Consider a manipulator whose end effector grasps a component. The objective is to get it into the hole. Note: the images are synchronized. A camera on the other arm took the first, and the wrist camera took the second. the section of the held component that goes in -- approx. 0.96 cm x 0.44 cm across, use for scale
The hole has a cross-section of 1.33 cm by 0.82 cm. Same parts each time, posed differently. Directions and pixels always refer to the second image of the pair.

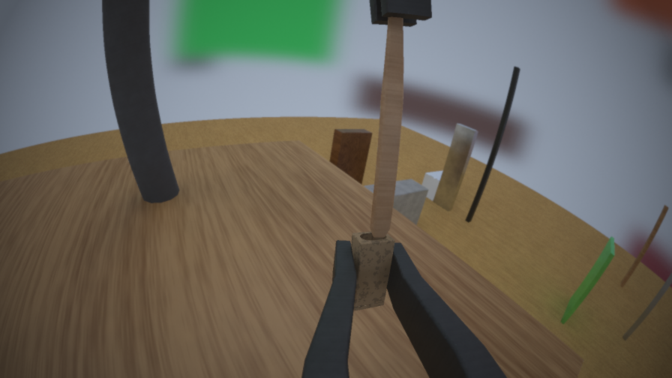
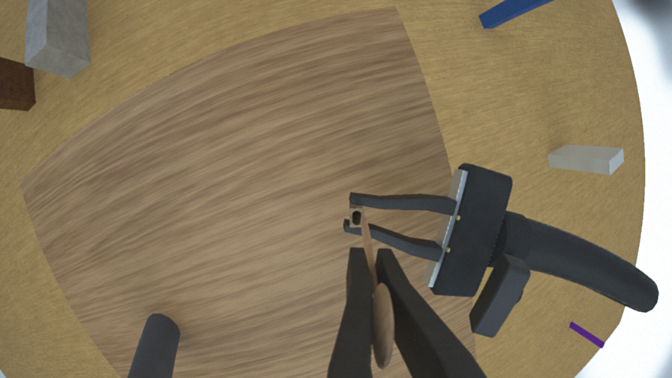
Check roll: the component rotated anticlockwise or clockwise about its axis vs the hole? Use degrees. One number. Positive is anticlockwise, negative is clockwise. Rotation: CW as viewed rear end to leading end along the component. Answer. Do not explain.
-8.2
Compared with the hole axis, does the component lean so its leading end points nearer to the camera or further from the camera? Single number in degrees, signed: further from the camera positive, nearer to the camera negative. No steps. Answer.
0.0
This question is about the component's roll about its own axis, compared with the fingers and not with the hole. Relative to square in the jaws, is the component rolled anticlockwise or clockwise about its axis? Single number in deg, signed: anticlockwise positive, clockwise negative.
-0.4
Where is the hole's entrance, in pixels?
[356, 218]
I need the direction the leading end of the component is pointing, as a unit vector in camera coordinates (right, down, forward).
[0.06, -0.21, 0.98]
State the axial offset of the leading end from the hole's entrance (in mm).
2.5

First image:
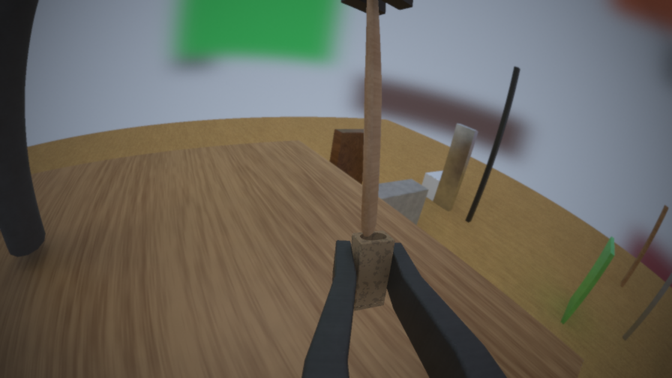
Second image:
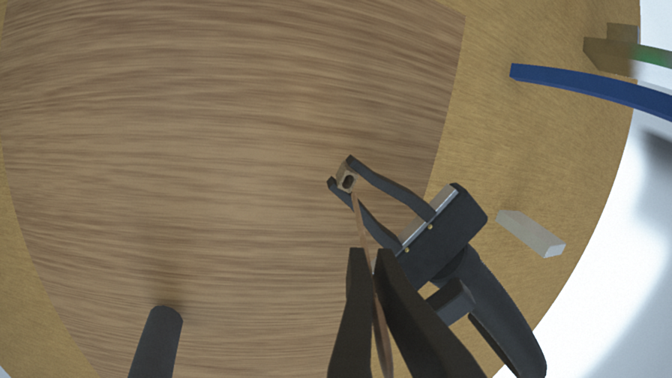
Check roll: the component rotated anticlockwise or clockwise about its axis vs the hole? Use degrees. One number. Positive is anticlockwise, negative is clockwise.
+38.6
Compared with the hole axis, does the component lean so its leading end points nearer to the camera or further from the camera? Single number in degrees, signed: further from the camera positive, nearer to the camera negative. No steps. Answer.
-3.0
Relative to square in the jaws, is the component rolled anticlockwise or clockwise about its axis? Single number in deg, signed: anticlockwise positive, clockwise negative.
+17.6
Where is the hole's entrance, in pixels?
[348, 182]
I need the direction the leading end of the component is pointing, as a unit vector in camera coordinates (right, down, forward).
[-0.01, -0.41, 0.91]
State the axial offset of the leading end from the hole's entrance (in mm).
5.6

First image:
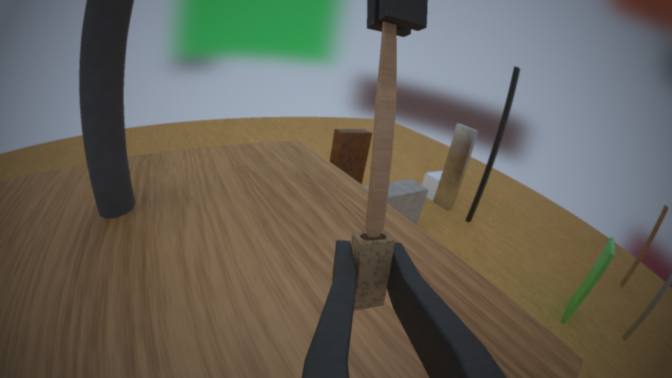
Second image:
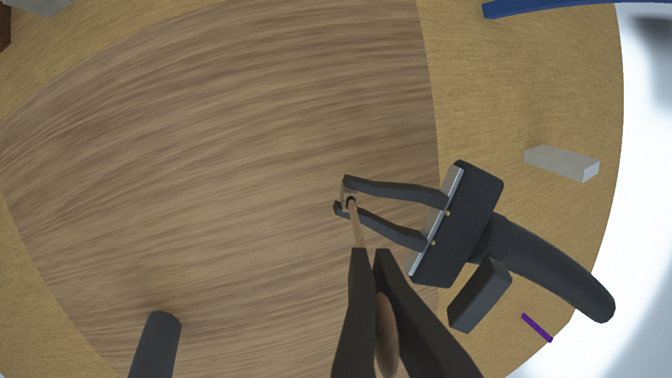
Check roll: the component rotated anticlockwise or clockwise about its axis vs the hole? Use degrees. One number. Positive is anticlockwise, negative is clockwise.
0.0
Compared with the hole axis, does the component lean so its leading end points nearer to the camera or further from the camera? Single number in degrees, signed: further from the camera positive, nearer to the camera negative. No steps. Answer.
0.0
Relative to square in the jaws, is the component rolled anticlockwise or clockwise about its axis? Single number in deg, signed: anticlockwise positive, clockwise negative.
0.0
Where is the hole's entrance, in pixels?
[350, 203]
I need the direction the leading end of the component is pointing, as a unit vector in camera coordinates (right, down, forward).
[-0.03, -0.34, 0.94]
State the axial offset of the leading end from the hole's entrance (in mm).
0.2

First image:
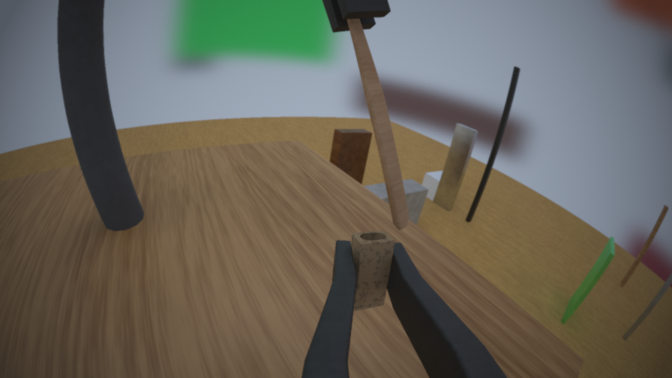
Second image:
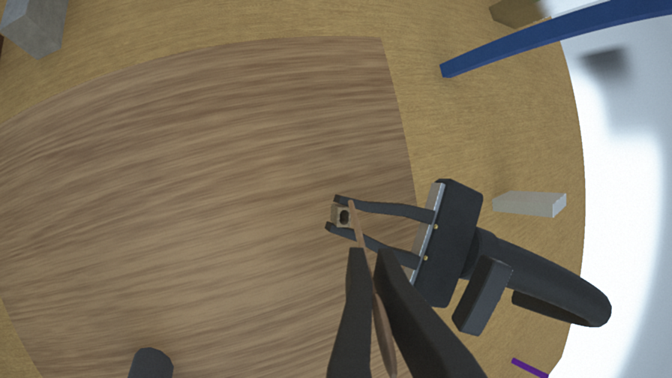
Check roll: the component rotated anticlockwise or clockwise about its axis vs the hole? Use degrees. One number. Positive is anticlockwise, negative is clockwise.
+17.4
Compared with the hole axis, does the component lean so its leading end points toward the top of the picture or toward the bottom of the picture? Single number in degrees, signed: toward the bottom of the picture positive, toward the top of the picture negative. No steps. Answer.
-16.0
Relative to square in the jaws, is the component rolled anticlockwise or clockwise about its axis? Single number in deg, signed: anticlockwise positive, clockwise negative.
+17.4
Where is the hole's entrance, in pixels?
[344, 217]
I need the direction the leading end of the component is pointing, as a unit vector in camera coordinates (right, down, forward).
[-0.03, -0.34, 0.94]
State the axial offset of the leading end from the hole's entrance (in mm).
5.2

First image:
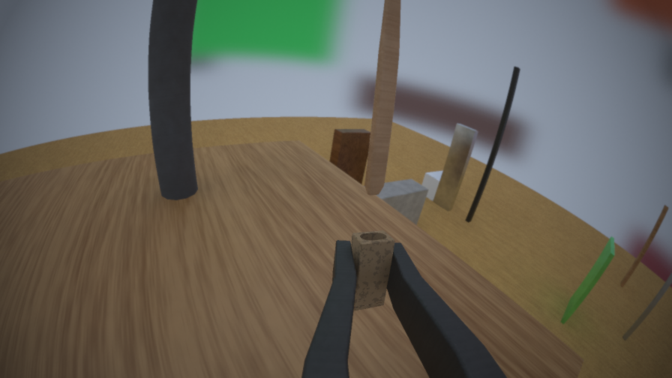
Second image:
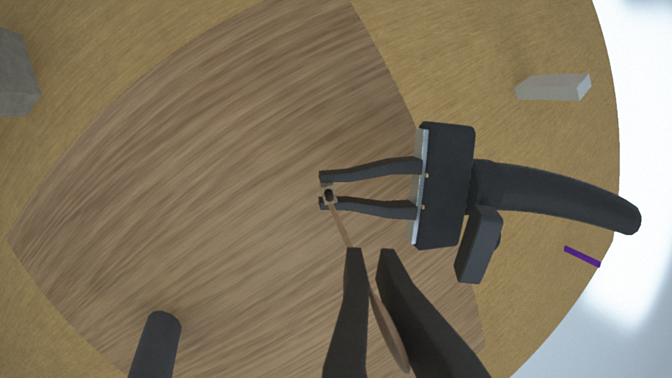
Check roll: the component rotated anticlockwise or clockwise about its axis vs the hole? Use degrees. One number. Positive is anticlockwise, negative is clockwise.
+7.5
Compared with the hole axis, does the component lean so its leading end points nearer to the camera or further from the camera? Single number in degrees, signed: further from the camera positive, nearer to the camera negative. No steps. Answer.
+0.1
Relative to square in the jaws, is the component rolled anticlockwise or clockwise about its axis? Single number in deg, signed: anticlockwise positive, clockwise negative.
+25.9
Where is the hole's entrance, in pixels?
[329, 195]
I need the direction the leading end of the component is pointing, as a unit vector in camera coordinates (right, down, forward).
[-0.16, -0.32, 0.93]
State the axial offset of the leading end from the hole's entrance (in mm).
20.9
